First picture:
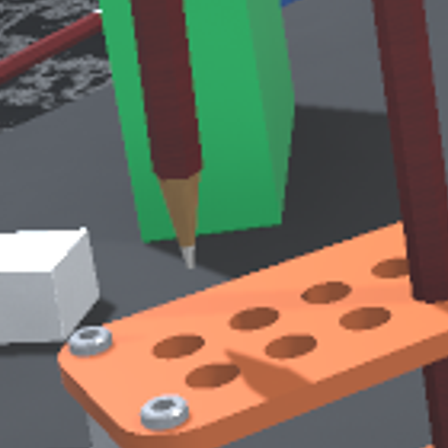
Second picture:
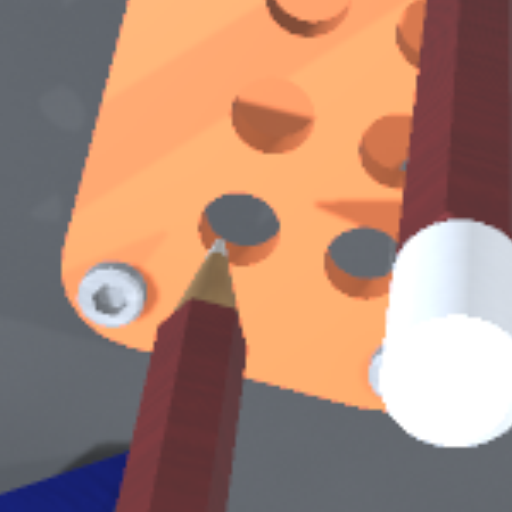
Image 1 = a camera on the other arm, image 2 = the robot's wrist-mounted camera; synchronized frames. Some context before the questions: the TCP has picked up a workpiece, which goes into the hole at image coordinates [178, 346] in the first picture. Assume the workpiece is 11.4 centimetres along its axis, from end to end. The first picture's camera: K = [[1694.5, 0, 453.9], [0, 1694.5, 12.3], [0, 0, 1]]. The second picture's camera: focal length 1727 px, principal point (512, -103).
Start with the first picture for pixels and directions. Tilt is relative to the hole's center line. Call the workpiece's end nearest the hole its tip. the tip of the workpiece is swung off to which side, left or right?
left
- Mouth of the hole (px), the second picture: (239, 229)
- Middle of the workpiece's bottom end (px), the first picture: (190, 268)
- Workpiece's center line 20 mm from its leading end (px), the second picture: (196, 371)
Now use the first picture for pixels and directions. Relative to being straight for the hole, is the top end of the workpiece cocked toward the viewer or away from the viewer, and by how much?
Toward the viewer, 3°
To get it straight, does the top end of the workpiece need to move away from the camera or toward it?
Away
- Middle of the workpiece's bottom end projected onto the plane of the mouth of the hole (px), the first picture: (201, 333)
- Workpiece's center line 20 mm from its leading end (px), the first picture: (174, 138)
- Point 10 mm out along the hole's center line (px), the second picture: (222, 285)
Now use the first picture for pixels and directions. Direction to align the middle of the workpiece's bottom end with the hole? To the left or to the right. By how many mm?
4 mm left
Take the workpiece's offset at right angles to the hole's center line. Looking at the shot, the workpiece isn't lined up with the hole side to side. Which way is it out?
Right
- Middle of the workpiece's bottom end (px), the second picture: (220, 241)
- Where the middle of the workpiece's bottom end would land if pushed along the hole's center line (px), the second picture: (237, 186)
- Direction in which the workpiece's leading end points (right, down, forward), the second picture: [-0.07, -0.30, 0.95]
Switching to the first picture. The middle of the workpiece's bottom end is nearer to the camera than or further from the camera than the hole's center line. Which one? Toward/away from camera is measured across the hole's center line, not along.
Further
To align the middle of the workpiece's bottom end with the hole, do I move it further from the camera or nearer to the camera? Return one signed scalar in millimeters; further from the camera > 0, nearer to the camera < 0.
-3
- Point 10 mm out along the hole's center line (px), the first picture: (166, 282)
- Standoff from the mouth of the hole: 10 mm
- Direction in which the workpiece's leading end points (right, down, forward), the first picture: [0.07, 0.95, 0.31]
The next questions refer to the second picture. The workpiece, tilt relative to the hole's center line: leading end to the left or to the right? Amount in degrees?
4 deg left
